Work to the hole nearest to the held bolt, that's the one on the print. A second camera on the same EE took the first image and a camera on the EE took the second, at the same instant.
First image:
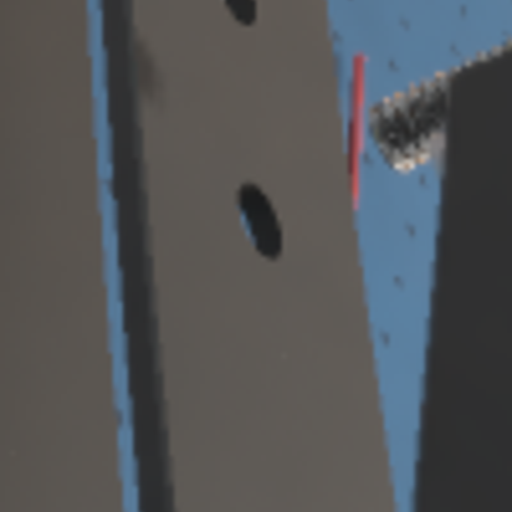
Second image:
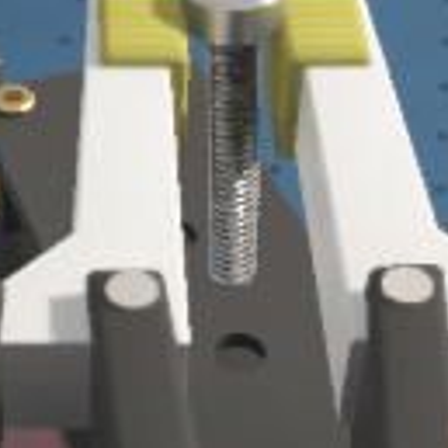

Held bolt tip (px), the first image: x=386, y=139
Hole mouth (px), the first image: x=260, y=220
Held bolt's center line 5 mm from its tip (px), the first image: x=440, y=113
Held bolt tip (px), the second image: x=232, y=272
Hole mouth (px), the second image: x=239, y=352
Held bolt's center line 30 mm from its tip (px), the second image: x=233, y=72
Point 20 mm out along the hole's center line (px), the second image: x=250, y=238
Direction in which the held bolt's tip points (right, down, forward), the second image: [0.04, 0.88, 0.48]
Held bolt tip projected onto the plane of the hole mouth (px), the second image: x=226, y=340
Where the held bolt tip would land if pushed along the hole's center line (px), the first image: x=253, y=190
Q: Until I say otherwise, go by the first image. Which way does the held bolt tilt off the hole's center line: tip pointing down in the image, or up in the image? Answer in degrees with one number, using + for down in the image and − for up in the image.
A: 4.2
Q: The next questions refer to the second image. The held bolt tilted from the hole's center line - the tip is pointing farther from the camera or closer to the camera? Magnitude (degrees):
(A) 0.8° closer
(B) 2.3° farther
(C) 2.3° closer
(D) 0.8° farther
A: C
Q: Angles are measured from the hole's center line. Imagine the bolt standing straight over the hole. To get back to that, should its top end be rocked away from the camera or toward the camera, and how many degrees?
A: Toward the camera, 2.3 degrees.
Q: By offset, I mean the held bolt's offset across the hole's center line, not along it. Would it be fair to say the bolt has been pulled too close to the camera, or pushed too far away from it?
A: pushed
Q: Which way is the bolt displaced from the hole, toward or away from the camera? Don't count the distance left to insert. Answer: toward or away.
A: away
